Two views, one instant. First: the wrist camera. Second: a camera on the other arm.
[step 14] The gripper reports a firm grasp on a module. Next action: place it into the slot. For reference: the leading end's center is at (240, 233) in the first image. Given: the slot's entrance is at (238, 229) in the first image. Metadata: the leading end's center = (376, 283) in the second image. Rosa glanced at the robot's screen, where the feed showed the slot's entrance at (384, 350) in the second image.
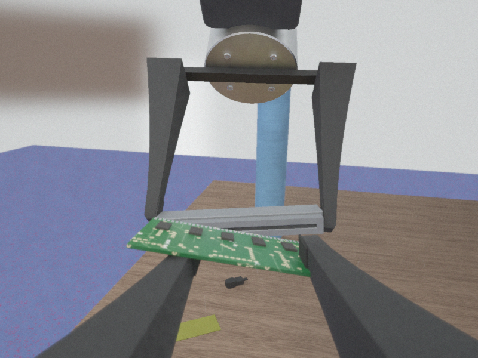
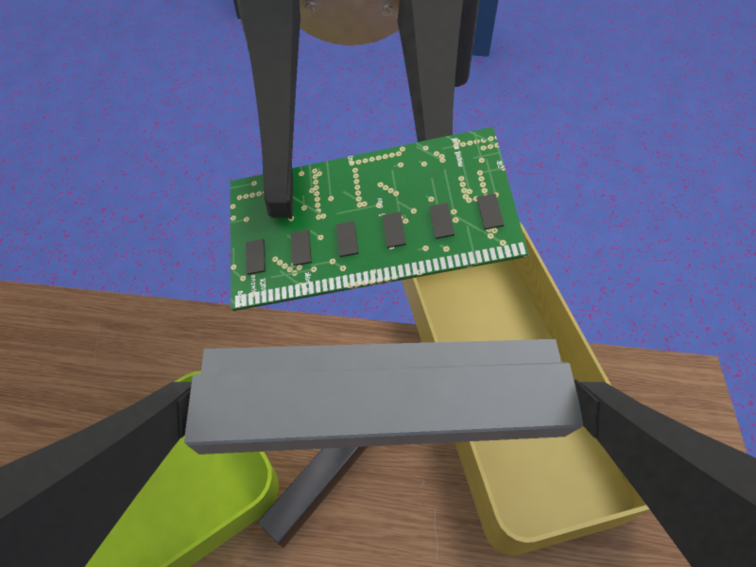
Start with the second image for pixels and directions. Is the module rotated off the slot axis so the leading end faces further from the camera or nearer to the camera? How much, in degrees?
5 degrees further

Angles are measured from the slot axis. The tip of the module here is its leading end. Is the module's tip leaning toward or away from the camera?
It's leaning away from the camera.

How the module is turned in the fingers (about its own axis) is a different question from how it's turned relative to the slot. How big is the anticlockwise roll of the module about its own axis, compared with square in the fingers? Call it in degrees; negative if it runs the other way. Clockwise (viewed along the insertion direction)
-13
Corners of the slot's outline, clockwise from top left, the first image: (164, 231), (313, 224), (313, 227), (164, 234)

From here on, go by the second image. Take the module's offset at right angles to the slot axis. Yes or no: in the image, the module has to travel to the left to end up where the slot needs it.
No

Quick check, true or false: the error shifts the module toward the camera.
True

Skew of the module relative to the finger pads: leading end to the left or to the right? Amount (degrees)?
4 degrees right
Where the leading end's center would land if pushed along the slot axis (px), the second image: (380, 344)

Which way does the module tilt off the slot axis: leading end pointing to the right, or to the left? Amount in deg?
4 degrees right
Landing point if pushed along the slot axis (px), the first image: (241, 222)

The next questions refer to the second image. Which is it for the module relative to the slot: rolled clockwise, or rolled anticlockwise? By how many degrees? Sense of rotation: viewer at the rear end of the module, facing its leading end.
14 degrees clockwise

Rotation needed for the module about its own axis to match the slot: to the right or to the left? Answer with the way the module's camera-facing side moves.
Right
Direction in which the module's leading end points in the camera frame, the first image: [-0.08, -0.08, 0.99]
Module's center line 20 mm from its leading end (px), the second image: (368, 223)
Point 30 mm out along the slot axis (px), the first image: (237, 250)
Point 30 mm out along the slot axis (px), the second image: (378, 256)
